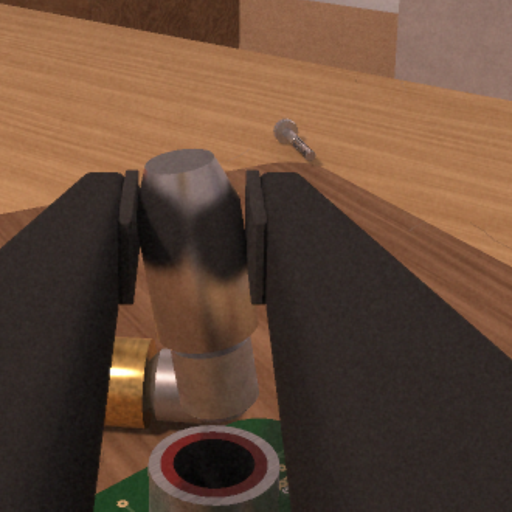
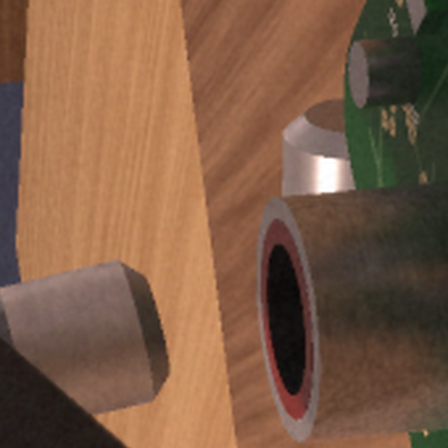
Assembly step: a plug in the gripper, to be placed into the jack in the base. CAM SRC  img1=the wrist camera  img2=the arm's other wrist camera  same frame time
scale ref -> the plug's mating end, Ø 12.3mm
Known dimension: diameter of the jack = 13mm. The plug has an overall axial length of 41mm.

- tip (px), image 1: x=221, y=406
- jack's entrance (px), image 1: x=214, y=463
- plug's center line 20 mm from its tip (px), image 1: x=201, y=291
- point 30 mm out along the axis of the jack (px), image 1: x=215, y=293
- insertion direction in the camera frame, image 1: [0.00, 0.95, 0.32]
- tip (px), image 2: x=156, y=325
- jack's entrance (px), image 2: x=285, y=319
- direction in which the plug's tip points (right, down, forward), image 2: [0.97, -0.24, -0.08]
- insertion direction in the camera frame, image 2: [1.00, -0.09, -0.03]
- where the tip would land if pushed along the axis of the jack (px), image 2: x=289, y=313
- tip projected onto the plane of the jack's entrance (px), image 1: x=220, y=467

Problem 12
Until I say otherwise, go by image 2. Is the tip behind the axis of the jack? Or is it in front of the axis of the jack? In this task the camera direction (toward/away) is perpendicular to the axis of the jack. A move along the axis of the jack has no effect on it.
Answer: in front

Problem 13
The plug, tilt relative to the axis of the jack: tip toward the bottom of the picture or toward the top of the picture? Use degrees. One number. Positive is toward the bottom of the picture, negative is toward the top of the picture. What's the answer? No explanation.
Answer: -8

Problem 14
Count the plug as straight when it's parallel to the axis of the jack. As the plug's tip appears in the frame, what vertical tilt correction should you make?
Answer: Tip tilted down

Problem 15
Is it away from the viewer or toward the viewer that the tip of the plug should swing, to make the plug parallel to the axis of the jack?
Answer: away

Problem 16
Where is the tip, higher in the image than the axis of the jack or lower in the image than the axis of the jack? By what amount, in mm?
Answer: higher, 0.5 mm

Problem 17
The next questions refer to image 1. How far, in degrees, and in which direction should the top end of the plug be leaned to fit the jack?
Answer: 9° to the right

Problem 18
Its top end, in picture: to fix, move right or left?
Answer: right

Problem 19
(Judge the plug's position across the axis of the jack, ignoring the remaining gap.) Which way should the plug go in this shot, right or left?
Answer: It should go left.

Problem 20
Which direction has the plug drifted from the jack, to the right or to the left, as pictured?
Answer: It has drifted to the right.
